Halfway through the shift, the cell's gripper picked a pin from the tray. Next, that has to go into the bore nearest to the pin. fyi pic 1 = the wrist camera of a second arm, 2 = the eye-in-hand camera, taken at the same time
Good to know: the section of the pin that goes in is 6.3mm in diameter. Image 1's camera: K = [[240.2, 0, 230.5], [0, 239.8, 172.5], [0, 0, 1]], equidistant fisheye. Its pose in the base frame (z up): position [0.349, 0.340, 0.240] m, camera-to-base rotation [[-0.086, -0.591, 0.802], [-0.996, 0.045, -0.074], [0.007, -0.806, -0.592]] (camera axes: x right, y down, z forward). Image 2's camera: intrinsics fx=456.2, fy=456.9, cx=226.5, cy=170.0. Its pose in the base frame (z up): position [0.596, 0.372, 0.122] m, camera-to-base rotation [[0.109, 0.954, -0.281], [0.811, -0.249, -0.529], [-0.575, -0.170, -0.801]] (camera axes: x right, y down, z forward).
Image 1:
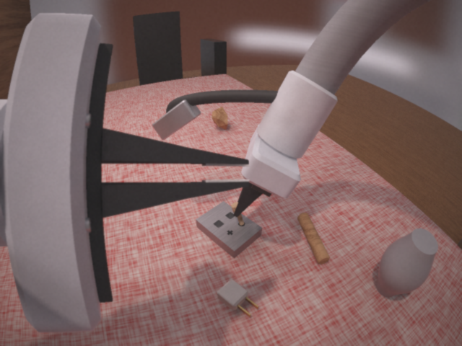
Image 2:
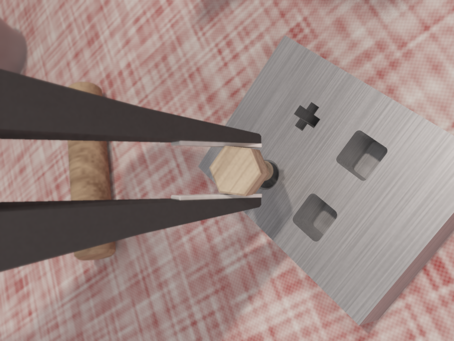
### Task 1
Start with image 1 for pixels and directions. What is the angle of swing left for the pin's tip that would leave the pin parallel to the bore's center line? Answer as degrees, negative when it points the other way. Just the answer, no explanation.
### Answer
+17
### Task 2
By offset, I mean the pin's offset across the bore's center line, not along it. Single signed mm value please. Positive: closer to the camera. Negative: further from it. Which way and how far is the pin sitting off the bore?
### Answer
1.1
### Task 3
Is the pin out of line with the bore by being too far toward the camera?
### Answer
Yes
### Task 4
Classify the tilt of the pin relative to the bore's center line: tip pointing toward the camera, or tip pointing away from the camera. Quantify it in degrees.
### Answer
Toward, 11°
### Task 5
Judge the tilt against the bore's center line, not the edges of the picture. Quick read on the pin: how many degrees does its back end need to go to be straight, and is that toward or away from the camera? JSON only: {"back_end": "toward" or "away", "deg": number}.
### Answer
{"back_end": "toward", "deg": 11}
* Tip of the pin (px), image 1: (241, 223)
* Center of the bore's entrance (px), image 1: (241, 223)
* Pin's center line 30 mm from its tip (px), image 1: (235, 205)
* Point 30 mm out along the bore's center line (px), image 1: (242, 207)
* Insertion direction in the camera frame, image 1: [-0.01, 0.81, 0.59]
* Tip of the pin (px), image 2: (263, 170)
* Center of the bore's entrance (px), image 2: (265, 174)
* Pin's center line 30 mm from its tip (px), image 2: (235, 170)
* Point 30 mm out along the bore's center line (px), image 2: (207, 155)
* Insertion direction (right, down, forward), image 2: [0.57, 0.17, 0.80]
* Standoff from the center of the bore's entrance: 1.2 mm
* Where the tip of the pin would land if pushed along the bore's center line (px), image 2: (265, 171)
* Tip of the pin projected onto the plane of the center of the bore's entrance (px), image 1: (241, 224)
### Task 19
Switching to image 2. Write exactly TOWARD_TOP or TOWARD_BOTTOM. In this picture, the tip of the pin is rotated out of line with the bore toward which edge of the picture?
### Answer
TOWARD_TOP
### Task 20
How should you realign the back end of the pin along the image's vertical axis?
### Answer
Tilt it up
